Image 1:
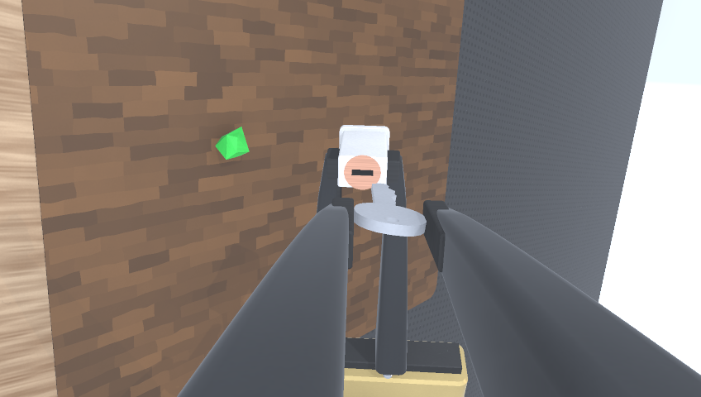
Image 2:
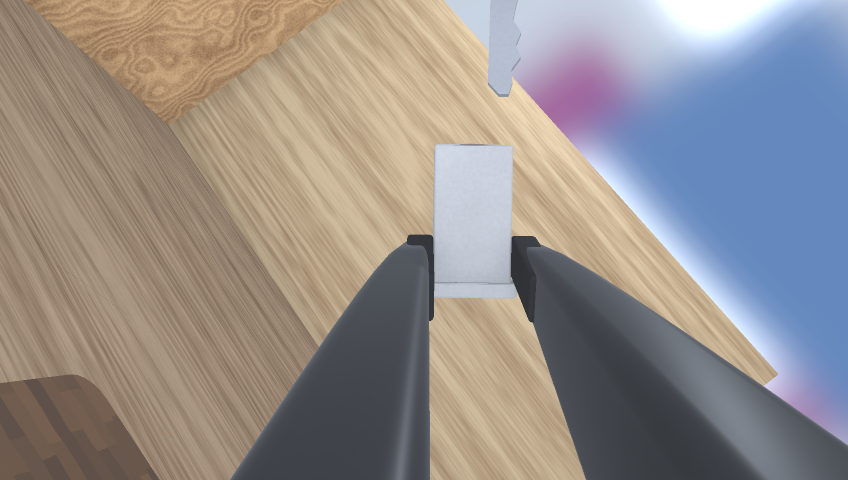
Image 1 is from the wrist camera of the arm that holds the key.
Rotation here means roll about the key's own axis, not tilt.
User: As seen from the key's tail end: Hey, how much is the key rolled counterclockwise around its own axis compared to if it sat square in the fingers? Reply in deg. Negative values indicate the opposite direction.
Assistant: -7
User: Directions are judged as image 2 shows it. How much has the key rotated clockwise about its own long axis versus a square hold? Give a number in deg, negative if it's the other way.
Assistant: -7
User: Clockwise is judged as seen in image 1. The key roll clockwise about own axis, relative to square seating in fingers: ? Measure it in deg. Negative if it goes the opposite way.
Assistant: 7
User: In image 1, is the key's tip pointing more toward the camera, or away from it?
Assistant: away
